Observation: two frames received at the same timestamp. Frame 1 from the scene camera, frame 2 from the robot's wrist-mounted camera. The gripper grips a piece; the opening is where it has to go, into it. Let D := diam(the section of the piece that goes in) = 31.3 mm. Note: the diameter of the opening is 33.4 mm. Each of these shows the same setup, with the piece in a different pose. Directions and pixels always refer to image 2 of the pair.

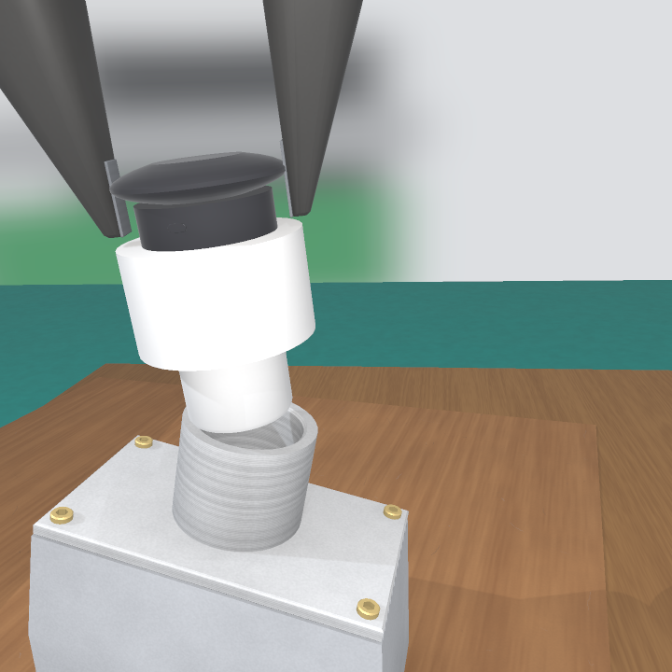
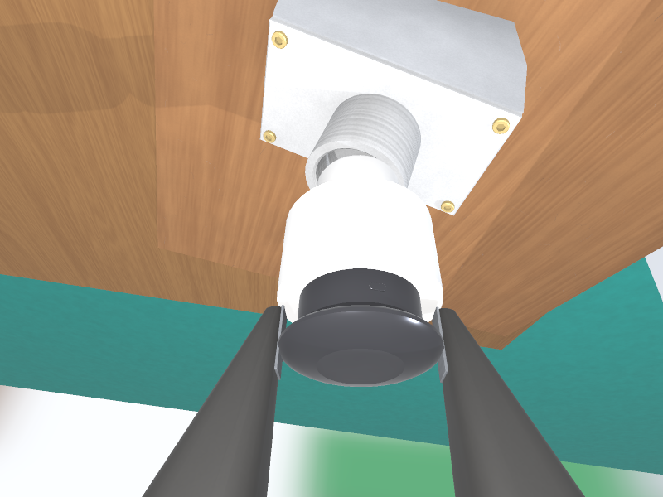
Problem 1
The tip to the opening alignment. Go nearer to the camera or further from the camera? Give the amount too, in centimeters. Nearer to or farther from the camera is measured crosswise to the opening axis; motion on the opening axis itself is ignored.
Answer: further, 0.60 cm
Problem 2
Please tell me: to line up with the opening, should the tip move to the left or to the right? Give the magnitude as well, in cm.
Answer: left, 0.16 cm
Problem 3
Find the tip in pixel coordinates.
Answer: (357, 185)
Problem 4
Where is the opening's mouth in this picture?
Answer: (353, 184)

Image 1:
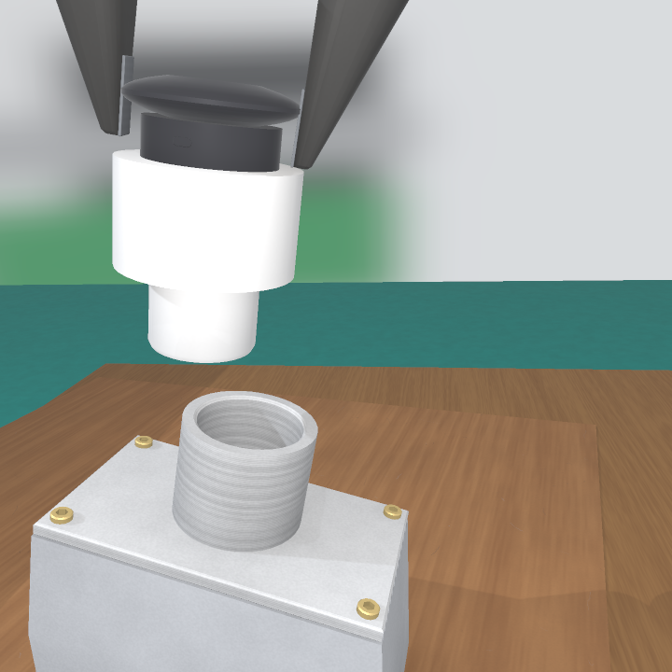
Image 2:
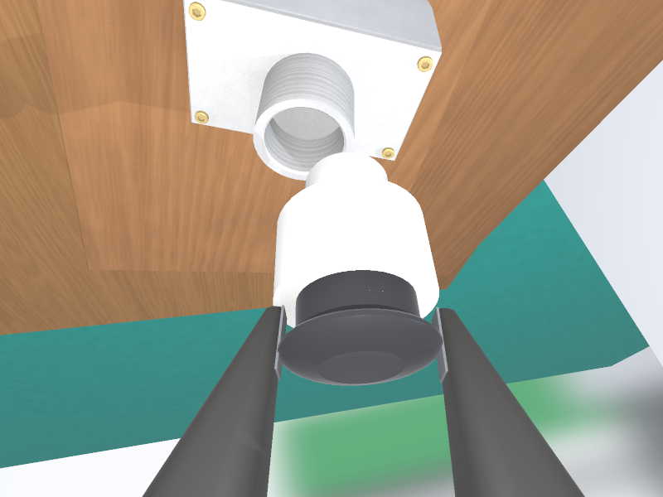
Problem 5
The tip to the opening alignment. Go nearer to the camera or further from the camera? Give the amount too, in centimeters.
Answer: further, 0.15 cm
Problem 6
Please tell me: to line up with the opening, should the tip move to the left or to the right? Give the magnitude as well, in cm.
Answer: left, 1.77 cm
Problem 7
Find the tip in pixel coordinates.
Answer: (346, 182)
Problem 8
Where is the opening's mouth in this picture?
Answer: (304, 143)

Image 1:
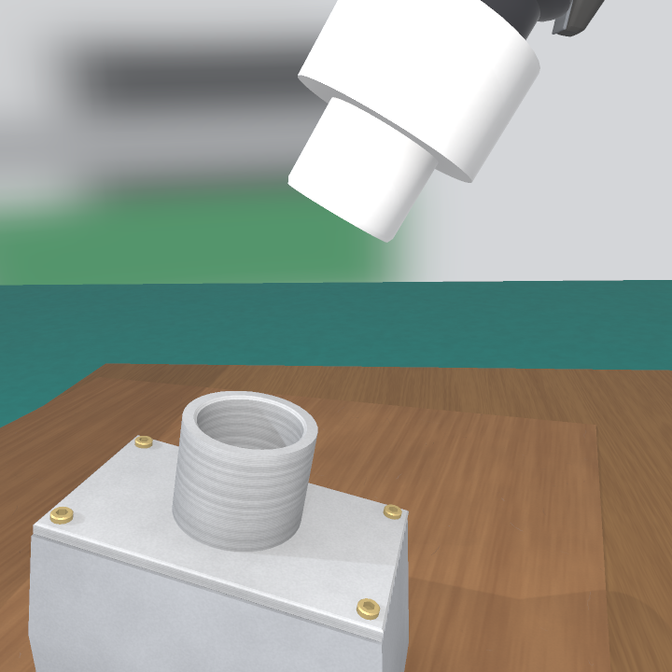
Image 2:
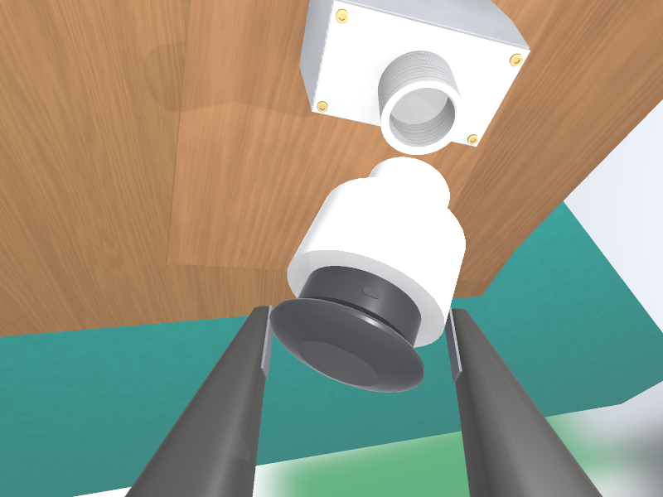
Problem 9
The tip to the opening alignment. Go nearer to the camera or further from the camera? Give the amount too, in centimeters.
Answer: further, 1.72 cm
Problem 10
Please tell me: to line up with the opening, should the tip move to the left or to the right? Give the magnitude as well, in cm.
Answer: right, 1.05 cm
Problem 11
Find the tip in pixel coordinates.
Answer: (408, 188)
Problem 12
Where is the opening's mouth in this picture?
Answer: (422, 120)

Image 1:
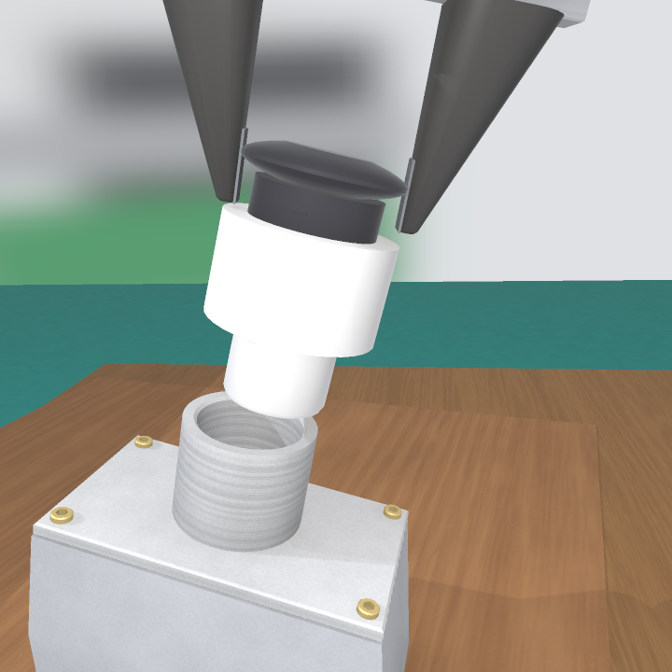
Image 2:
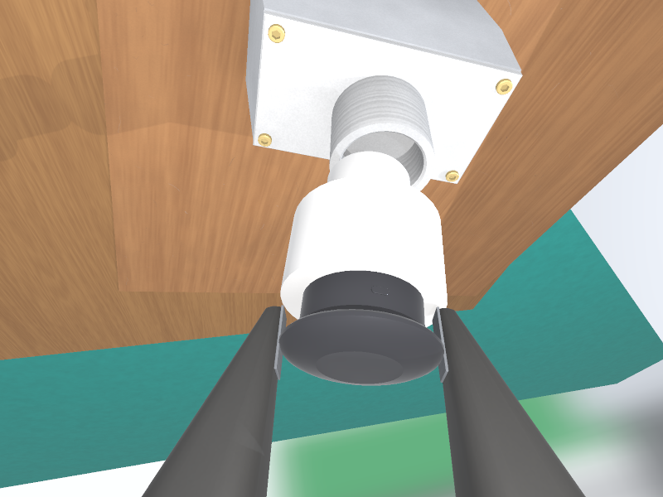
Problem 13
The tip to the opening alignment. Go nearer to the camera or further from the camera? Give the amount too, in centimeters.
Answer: further, 0.28 cm
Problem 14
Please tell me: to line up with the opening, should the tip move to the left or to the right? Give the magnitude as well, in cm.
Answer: right, 0.55 cm
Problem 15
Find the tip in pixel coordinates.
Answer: (368, 181)
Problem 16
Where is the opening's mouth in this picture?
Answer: (381, 168)
